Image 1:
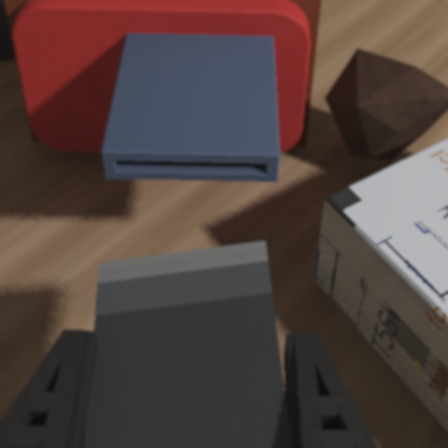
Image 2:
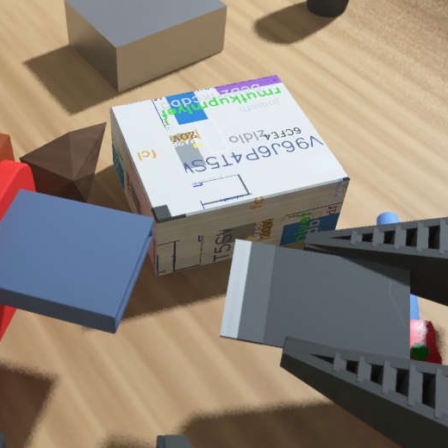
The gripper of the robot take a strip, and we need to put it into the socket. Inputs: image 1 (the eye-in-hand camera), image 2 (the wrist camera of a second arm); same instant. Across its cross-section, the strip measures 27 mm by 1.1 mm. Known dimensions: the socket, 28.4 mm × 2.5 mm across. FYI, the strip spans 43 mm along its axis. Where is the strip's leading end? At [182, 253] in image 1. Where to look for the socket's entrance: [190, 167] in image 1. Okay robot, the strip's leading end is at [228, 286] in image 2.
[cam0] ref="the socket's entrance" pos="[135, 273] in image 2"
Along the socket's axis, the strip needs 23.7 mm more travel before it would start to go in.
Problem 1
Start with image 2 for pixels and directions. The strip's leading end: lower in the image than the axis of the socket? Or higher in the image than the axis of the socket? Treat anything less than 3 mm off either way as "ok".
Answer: ok
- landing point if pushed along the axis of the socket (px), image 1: [190, 153]
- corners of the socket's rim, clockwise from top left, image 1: [114, 161], [266, 164], [265, 174], [115, 171]
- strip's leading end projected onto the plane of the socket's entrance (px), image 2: [135, 264]
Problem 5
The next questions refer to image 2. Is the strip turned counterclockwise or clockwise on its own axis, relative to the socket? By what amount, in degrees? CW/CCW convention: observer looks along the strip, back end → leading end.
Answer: counterclockwise, 8°
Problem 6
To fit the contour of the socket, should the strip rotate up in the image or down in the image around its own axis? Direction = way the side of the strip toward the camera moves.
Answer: up
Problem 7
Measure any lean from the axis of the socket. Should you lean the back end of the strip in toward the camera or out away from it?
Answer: toward
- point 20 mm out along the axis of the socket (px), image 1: [184, 251]
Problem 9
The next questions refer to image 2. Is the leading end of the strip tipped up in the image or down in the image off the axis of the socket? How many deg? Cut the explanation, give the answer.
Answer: down, 4°
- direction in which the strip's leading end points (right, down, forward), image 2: [-0.97, -0.15, 0.17]
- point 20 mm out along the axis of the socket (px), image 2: [212, 292]
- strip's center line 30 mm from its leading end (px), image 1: [186, 436]
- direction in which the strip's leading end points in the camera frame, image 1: [-0.08, -0.63, 0.78]
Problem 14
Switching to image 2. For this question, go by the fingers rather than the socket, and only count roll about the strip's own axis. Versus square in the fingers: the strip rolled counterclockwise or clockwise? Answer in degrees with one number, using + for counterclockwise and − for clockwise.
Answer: 8
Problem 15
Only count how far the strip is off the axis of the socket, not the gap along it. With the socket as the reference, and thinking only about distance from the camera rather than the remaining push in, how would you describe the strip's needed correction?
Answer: Further from the camera
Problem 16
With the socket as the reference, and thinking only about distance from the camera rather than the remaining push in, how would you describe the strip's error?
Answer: Closer to the camera than the target
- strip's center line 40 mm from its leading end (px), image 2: [398, 315]
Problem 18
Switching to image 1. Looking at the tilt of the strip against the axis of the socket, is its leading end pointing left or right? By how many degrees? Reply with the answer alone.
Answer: left, 5°
